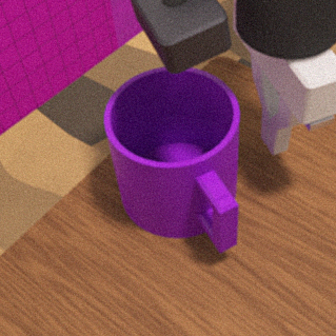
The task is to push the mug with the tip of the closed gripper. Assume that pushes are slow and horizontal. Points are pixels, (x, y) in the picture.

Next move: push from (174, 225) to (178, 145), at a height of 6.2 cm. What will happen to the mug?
It slides along with almost no turn.
